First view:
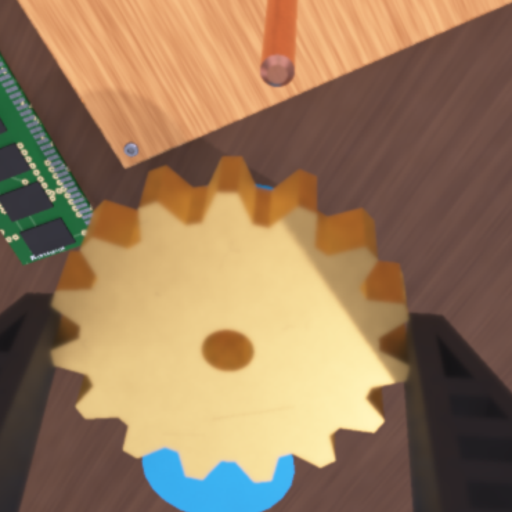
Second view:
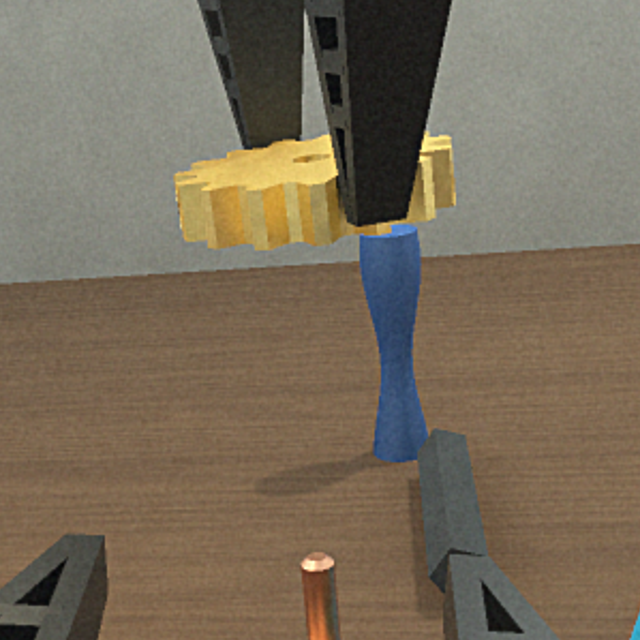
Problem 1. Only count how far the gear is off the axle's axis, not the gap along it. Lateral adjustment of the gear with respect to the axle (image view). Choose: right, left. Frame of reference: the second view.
Left
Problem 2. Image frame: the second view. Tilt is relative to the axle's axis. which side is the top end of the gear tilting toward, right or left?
left
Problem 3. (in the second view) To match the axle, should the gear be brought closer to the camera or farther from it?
Farther
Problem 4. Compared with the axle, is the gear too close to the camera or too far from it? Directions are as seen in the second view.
Too close
